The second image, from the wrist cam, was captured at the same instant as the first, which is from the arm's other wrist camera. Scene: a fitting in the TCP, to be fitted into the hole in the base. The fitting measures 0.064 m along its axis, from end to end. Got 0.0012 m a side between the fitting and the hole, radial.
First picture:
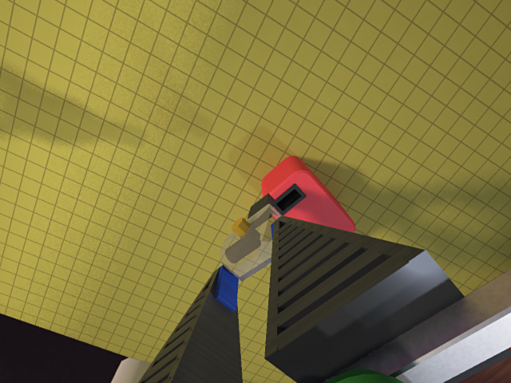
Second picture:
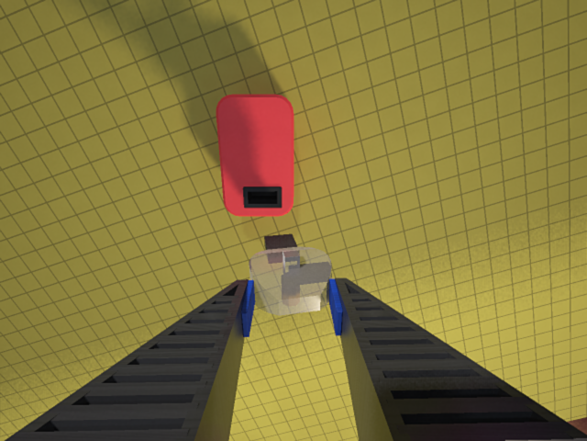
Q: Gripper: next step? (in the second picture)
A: Tilt the fitting's rear end 10° to the left, pivoting on its tip. Shift the fitting 13.9 mm to the left and 17.4 mm nearer to the camera. Then slide it straight in.

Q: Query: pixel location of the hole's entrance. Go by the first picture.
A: (288, 200)

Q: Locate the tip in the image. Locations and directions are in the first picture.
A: (262, 202)

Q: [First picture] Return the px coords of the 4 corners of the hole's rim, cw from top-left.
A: (275, 204), (294, 188), (301, 196), (282, 211)

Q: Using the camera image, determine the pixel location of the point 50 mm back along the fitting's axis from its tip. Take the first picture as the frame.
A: (252, 249)

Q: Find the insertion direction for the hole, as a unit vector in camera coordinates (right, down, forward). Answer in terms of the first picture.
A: [-0.01, -0.36, 0.93]

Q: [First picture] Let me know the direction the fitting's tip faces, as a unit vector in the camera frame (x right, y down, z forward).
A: [0.12, -0.45, 0.88]

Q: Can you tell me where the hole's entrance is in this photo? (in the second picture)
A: (262, 197)

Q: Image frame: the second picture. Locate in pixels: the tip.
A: (278, 239)

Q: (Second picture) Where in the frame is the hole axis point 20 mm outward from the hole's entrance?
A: (259, 207)

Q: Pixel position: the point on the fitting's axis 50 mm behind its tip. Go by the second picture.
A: (293, 286)

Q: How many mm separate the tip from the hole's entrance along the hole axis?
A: 21.3 mm

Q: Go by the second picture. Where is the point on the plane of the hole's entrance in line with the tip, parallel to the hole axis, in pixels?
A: (279, 226)

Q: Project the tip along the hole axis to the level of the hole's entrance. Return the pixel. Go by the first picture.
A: (261, 191)

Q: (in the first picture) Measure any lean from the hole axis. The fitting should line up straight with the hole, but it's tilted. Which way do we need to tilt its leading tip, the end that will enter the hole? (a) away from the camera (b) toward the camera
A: a

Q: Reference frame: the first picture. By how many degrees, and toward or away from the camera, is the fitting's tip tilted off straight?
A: 4 degrees, toward the camera.
